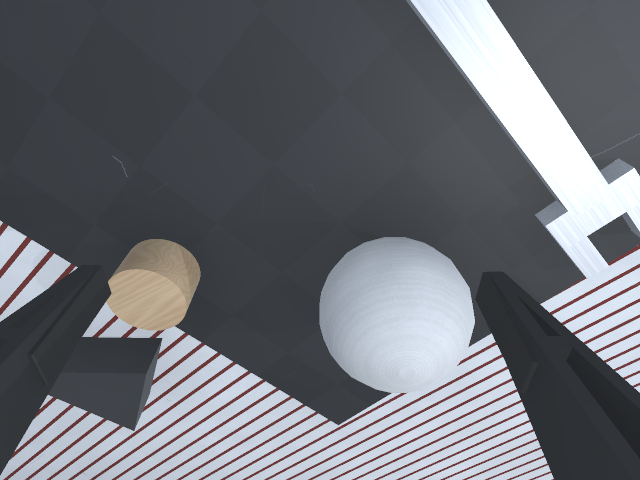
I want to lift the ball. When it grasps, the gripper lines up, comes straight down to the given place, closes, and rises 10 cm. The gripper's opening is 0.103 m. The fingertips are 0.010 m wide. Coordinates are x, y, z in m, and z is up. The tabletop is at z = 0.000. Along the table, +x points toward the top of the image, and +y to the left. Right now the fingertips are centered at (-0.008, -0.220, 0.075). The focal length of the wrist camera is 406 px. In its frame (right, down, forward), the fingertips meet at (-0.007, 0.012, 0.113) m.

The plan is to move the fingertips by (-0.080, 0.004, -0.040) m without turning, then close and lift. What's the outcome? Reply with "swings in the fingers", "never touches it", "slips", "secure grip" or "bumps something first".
bumps something first
